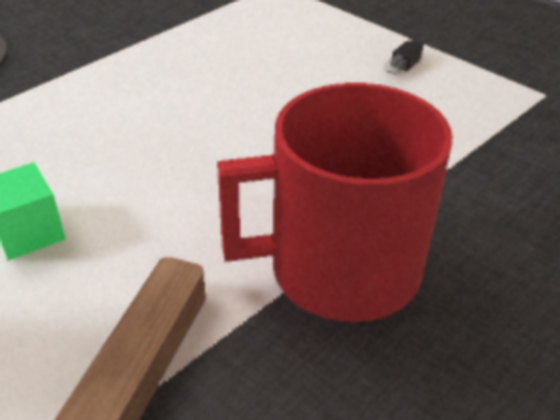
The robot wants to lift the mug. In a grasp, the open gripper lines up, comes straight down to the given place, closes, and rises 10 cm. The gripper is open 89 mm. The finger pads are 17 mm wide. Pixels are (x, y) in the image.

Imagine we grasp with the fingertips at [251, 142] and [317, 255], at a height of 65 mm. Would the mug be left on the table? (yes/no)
no
